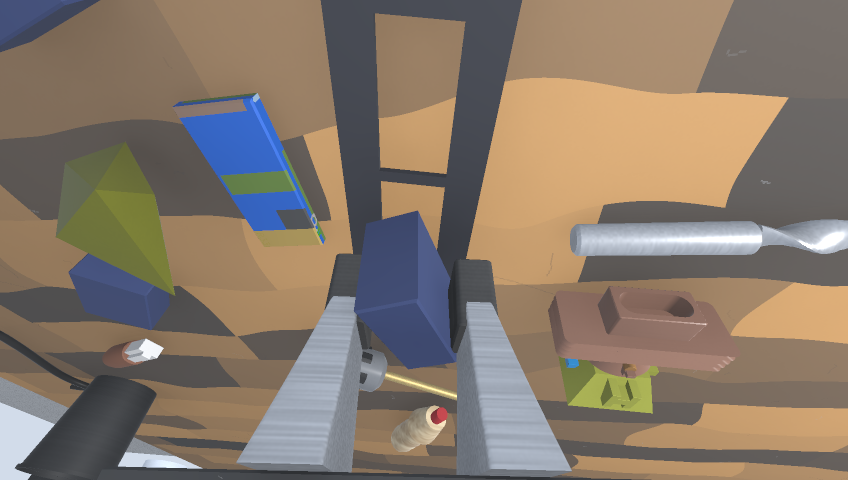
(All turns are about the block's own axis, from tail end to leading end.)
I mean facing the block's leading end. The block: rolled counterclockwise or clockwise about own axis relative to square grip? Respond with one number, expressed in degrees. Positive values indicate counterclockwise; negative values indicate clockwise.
-21.9

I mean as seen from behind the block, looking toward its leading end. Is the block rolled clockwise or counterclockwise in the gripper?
Counterclockwise

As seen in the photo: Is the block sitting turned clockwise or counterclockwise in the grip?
Counterclockwise

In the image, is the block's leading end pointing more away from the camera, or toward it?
Away
